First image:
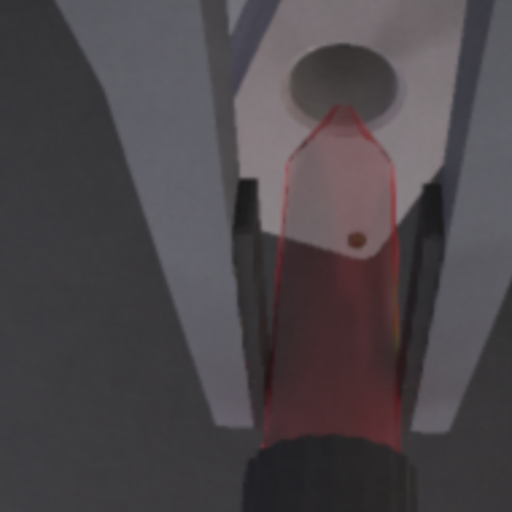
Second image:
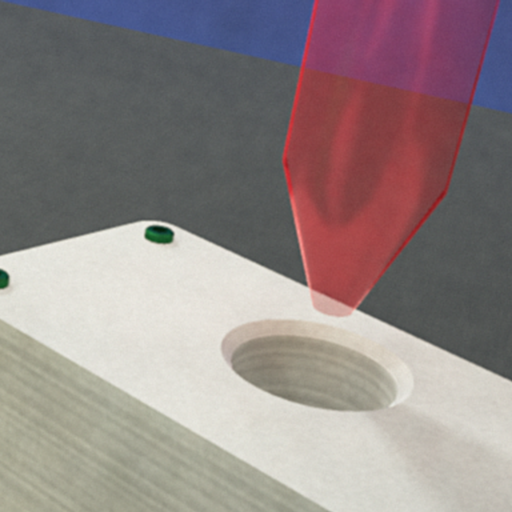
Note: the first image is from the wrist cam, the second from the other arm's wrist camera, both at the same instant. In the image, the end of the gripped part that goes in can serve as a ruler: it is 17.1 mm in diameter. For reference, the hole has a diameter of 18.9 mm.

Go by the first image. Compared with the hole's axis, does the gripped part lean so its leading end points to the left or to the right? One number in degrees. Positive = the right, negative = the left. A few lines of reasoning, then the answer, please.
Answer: Leading end at (342, 114)
50 mm back along its center line: (334, 352)
If it were straight, that would be at (334, 353)
The difference has a component of 0.0 px to the right
At about 7.51 px/mm, that's 0.0 / 7.51 = 0.0 mm
Its rear end leans asin(0.0 / 50) = 0° that way
Answer: 0
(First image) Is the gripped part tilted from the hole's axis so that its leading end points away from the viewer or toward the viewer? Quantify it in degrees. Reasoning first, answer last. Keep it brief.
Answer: Leading end at (342, 114)
50 mm back along its center line: (334, 352)
If it were straight, that would be at (334, 353)
The difference has a component of 0.5 px toward the viewer
At about 4.31 px/mm, that's 0.5 / 4.31 = 0.1 mm
Its rear end leans asin(0.1 / 50) = 0° that way
Answer: 0°
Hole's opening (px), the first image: (343, 91)
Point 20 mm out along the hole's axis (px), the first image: (340, 167)
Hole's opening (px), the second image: (316, 362)
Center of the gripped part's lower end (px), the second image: (332, 308)
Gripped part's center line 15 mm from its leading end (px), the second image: (363, 177)
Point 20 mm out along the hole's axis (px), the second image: (356, 192)
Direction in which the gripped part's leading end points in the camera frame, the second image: [-0.14, 0.87, 0.47]
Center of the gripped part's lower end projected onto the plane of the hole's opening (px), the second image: (319, 362)
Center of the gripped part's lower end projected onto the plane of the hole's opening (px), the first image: (343, 90)
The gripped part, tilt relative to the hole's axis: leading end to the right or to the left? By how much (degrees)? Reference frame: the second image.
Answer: 0°
